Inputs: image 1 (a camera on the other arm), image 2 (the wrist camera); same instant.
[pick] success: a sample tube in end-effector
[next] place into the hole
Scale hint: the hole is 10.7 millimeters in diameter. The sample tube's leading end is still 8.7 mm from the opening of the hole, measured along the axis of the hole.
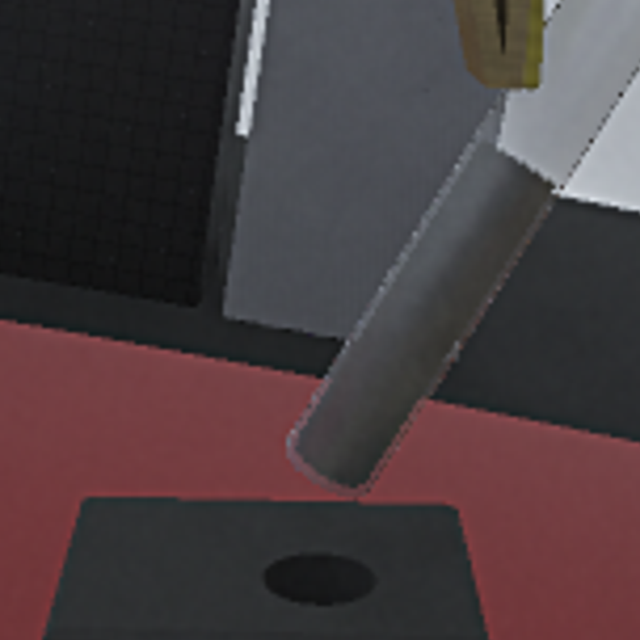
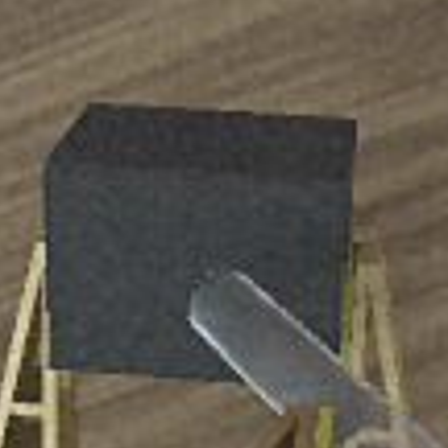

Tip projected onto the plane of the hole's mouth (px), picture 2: [227, 275]
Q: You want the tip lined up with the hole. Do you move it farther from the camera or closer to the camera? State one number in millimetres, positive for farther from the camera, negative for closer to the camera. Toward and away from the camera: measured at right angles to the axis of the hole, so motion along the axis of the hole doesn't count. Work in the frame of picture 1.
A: -4.9
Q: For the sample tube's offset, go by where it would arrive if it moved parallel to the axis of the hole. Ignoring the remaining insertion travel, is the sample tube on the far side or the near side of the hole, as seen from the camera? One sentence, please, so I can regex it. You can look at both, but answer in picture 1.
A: It is on the far side.
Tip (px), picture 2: [219, 301]
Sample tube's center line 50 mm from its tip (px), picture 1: [612, 14]
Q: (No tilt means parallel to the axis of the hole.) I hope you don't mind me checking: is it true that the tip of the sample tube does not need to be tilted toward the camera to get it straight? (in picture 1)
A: Yes
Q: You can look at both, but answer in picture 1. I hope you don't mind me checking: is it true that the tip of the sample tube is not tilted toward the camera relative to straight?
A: No
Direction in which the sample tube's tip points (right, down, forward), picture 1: [-0.50, 0.79, 0.36]
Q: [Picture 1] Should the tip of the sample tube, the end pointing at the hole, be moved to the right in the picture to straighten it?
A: Yes
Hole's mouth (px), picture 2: [225, 308]
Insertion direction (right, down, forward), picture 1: [-0.02, 0.90, 0.45]
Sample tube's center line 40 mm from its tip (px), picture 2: [361, 434]
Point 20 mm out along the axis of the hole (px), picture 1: [327, 376]
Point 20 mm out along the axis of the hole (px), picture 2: [205, 375]
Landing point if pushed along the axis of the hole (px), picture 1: [319, 555]
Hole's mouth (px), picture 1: [319, 578]
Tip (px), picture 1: [323, 473]
